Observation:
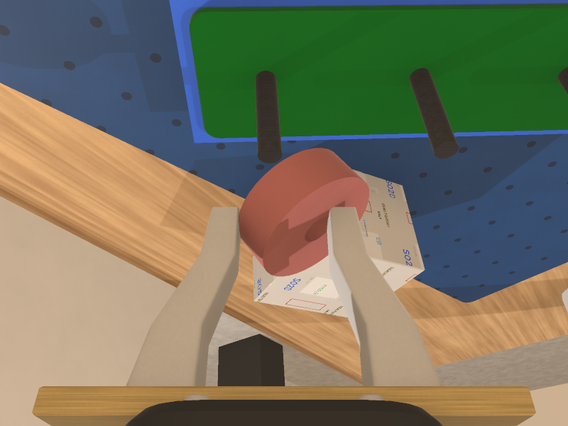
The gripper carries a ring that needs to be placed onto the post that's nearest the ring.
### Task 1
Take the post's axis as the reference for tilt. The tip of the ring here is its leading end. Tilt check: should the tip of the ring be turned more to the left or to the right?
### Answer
right
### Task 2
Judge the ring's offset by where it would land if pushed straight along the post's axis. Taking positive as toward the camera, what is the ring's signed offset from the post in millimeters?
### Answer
+8.1 mm
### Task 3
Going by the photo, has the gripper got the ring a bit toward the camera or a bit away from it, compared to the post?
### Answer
A bit toward the camera, 8.1 mm.
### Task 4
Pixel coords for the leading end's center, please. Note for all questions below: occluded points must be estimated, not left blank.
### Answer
(290, 199)
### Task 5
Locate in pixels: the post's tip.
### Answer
(269, 155)
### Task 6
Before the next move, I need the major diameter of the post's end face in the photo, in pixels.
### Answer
24 px
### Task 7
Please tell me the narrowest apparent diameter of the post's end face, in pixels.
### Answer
17 px
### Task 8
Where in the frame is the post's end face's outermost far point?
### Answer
(270, 163)
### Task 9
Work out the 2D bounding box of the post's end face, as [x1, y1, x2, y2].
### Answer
[257, 146, 282, 163]
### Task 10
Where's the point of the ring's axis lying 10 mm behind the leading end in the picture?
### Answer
(309, 220)
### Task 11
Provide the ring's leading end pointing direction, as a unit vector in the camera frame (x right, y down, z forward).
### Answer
[-0.57, -0.65, 0.50]
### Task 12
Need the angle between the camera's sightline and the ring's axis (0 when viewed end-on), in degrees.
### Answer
59.1°
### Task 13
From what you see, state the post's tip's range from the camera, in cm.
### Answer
17.4 cm
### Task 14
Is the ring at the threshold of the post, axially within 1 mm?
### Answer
No
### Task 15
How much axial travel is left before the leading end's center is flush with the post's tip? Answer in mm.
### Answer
27.2 mm
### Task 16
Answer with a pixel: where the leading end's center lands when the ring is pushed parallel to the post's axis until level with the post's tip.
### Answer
(285, 137)
